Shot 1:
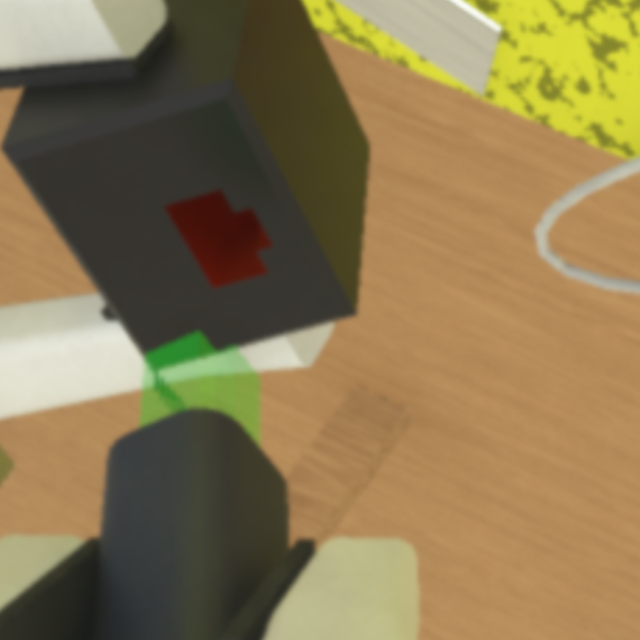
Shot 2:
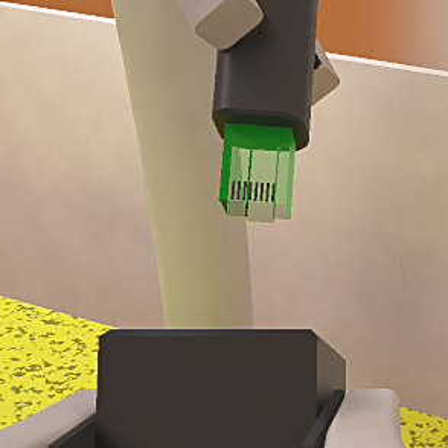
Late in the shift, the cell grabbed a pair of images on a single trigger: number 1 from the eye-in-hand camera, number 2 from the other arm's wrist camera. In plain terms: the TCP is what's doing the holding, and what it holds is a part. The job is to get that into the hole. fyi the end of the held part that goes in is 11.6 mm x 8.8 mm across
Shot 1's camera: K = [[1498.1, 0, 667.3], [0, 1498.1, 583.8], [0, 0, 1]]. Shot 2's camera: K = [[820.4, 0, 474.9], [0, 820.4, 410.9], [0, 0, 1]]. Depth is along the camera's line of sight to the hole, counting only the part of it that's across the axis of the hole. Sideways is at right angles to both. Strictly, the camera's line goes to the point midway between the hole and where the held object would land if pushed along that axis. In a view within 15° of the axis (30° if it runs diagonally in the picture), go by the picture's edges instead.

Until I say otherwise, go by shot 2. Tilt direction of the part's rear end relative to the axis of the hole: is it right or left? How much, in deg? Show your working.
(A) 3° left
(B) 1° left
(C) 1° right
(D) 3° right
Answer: Leading end at x=255, y=210
30 mm back along its center line: x=267, y=58
If it were straight, that would be at x=258, y=50
The difference has a component of 8.9 px right
At about 5.65 px/mm, that's 8.9 / 5.65 = 1.6 mm
Its rear end leans asin(1.6 / 30) = 3° that way, so its leading end points left
So: D
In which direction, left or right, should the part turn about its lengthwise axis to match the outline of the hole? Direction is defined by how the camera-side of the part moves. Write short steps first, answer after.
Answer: Across its leading end, its midline runs from x=222, y=208 to x=288, y=212
Matched to the hole, that would run from x=223, y=210 to x=287, y=211
So it's rolled about 5° right
So: Left
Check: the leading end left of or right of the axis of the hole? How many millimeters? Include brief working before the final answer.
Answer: Leading end at x=255, y=210, hole at x=244, y=344
Gap along the axis ≈ 24.4 mm
Pushed straight in, it lands at x=252, y=345
Its miss has a component of 8.7 px right
Scale that way ≈ 5.85 px/mm
Offset = 8.7 / 5.85 = 1.5 mm
So: Right, 1.5 mm
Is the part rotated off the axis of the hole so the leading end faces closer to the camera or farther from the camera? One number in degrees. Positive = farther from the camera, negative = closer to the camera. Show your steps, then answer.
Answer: Leading end at x=255, y=210
30 mm back along its center line: x=267, y=58
If it were straight, that would be at x=258, y=50
The difference has a component of 6.4 px farther from the camera
At about 2.65 px/mm, that's 6.4 / 2.65 = 2.4 mm
Its rear end leans asin(2.4 / 30) = 5° that way, so its leading end points closer to the camera
So: -5
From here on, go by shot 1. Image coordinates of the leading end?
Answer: x=202, y=379
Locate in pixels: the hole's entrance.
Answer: x=217, y=240
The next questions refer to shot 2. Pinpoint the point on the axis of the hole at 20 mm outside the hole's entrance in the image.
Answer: x=246, y=233
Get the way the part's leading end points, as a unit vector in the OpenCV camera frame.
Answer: [-0.03, 0.99, -0.16]
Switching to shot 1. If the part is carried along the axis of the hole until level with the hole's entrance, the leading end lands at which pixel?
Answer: x=226, y=248
